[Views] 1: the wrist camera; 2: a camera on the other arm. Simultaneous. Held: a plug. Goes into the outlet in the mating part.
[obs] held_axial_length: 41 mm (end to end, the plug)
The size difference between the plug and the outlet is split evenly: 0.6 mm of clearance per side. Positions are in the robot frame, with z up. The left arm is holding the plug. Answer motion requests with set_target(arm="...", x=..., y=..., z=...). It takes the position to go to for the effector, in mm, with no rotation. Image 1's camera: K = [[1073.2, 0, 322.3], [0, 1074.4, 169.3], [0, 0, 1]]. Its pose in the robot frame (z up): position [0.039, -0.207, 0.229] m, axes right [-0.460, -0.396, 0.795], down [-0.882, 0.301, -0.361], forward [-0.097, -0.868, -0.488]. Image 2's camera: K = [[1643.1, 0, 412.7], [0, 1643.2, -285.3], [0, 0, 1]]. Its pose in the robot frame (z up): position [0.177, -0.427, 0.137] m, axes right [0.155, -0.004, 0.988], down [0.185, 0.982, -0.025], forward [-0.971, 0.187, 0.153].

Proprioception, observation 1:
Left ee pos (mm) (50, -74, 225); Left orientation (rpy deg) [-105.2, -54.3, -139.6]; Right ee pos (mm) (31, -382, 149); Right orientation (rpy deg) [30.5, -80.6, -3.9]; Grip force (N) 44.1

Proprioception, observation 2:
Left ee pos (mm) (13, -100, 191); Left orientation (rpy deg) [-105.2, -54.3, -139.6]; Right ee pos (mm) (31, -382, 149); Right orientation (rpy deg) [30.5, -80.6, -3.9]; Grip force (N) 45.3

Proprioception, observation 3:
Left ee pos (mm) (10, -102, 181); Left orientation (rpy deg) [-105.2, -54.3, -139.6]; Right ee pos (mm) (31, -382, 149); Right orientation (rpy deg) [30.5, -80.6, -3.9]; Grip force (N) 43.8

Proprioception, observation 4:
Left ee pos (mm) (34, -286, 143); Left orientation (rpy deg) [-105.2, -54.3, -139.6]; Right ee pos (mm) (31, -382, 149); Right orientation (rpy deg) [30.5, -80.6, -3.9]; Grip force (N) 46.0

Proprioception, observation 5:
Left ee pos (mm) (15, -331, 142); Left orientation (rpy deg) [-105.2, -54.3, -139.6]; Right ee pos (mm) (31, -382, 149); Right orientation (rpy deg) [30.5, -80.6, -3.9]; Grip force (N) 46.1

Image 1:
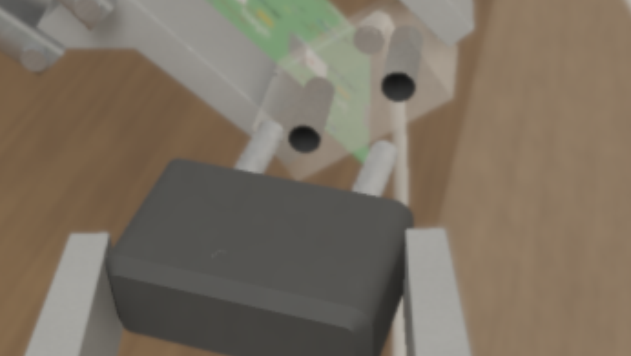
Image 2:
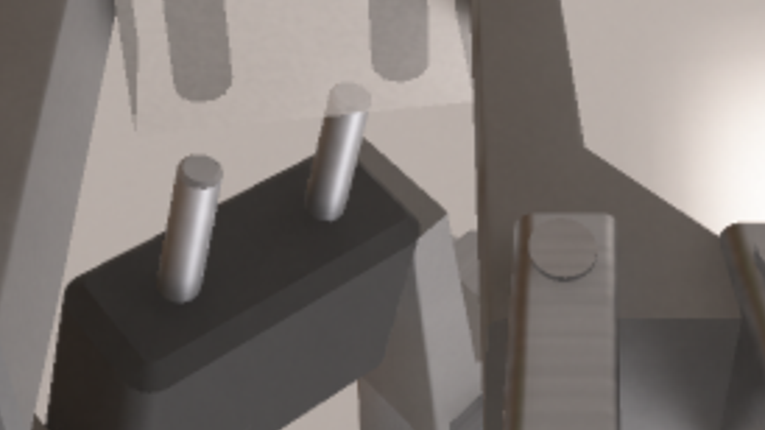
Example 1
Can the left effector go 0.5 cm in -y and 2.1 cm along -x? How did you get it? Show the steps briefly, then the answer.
Now at (15, -331, 142)
Move by (-21, -5, 0)
x: 15 - 21 = -6
y: -331 - 5 = -336
z: 142 + 0 = 142
Answer: set_target(arm="left", x=-6, y=-336, z=142)
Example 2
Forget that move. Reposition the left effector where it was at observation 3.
set_target(arm="left", x=10, y=-102, z=181)
